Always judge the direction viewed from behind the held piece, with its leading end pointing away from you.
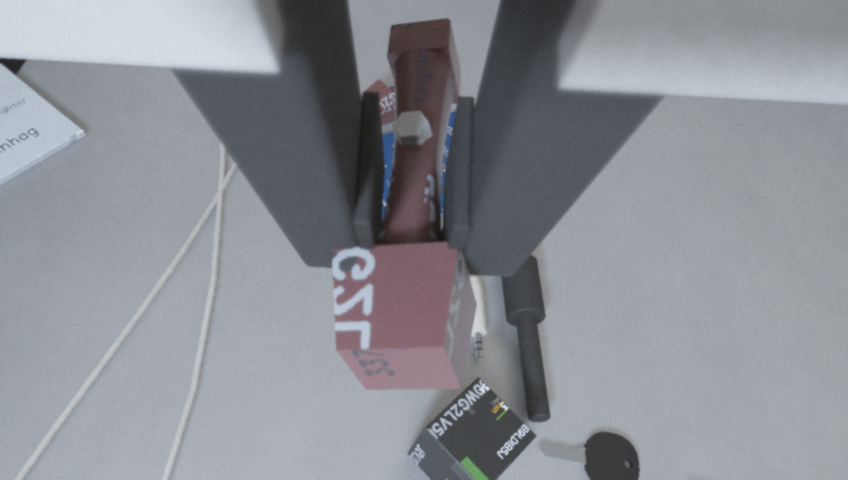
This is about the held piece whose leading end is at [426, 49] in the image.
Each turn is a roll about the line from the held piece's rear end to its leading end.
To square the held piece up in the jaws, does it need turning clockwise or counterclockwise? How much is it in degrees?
14° clockwise
